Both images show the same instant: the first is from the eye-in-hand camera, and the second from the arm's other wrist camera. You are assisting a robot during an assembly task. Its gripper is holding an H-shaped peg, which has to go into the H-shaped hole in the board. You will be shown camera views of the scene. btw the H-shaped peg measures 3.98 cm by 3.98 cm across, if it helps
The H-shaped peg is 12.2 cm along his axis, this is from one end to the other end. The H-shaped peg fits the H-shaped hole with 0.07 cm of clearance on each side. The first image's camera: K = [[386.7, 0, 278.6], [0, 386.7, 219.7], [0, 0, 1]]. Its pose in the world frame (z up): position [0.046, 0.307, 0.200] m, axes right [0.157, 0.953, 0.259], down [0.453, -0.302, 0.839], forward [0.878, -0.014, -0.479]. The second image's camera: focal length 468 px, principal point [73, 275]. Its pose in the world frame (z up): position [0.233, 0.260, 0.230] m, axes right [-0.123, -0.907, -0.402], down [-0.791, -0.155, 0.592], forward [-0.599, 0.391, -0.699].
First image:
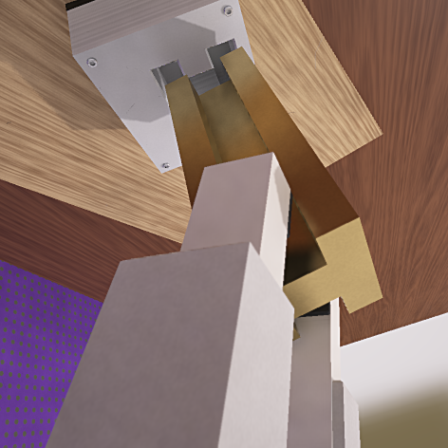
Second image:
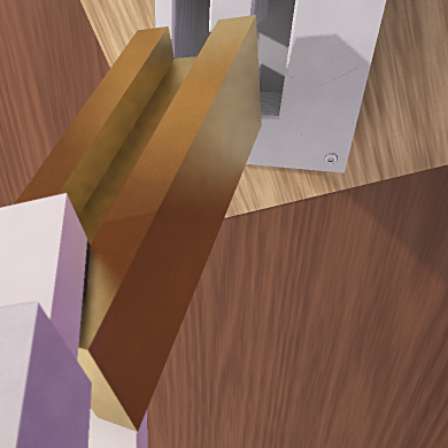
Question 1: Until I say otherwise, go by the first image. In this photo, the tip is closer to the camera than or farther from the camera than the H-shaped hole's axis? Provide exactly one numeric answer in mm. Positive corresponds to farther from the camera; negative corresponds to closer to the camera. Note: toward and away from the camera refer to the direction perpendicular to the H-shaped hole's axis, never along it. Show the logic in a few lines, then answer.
The first image: tip at [222, 102], H-shaped hole at [206, 88]
The second image: tip at [200, 78], H-shaped hole at [227, 59]
Let g be the gap along the axis, d the offset away from the first image's camera, and s the offset to the right in the first image
s ≈ 5.1 mm
In the first image it looks 8.4 mm out along the axis: 0.65 g + 0.76 d - 0.01 s = 8.4
In the second image it looks 10.2 mm out along the axis: 0.32 g - 0.71 d + 0.62 s = 10.2
Solving: g = 16.1 mm, d = -2.7 mm
So: -2.7

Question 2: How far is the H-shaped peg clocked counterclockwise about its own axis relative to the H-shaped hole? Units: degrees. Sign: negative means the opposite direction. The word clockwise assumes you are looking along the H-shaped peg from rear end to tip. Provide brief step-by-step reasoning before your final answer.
Across its tip, its midline runs from [186, 120] to [258, 84]
Matched to the H-shaped hole, that would run from [184, 117] to [259, 87]
So it's rolled about 5° counterclockwise
So: 5

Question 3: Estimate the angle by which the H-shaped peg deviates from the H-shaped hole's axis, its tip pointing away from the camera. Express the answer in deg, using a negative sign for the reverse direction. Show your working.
Tip at [222, 102]
50 mm back along its center line: [245, 156]
If it were straight, that would be at [252, 179]
The difference has a component of 20.2 px closer to the camera
At about 1.47 px/mm, that's 20.2 / 1.47 = 13.7 mm
Its rear end leans asin(13.7 / 50) = 16° that way, so its tip points farther from the camera
So: 16
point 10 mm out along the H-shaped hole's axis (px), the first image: [210, 101]
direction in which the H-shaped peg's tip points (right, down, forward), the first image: [-0.30, -0.65, 0.70]
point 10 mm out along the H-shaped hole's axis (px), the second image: [220, 66]
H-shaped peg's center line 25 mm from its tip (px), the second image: [177, 121]
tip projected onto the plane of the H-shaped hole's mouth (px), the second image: [213, 66]
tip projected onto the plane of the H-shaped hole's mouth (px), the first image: [213, 81]

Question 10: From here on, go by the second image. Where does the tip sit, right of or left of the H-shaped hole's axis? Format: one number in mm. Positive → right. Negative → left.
-4.7

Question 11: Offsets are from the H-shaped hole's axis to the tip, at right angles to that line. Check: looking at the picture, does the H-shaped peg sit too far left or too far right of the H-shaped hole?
Too far left
